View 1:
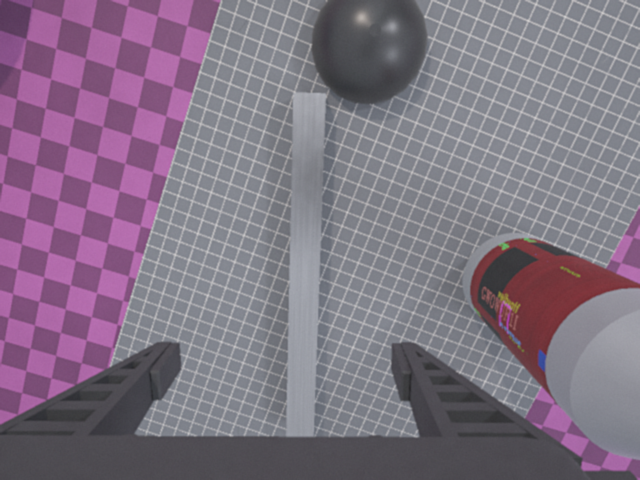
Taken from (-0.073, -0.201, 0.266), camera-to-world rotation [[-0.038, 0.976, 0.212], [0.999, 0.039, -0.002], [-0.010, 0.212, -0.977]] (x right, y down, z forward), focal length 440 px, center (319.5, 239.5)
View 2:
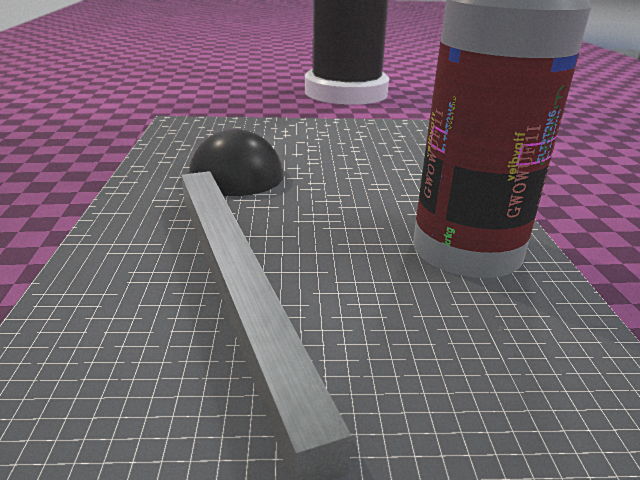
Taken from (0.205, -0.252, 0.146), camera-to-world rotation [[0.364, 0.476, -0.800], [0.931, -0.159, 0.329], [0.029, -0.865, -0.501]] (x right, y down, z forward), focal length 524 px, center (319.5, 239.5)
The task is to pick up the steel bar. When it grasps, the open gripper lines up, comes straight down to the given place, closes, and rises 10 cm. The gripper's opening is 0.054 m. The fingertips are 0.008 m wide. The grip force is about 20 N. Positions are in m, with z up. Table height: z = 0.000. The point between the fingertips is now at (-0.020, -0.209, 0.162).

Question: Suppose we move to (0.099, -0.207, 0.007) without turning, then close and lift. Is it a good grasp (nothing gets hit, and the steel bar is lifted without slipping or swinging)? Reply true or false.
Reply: false

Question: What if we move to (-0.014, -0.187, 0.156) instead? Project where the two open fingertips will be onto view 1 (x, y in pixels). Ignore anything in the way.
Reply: (269, 366) and (467, 366)

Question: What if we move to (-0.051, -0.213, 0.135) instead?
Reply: (194, 218) and (372, 218)

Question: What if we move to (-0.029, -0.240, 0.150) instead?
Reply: (82, 299) and (274, 299)

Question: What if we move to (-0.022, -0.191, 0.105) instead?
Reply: (276, 283) and (417, 283)
